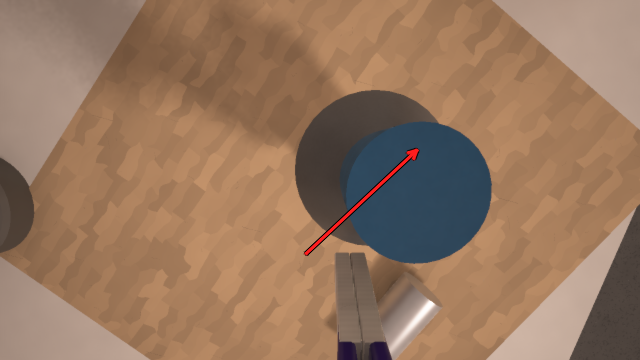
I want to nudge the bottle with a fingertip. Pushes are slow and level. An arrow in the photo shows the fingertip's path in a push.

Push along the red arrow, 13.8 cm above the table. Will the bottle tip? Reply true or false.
true
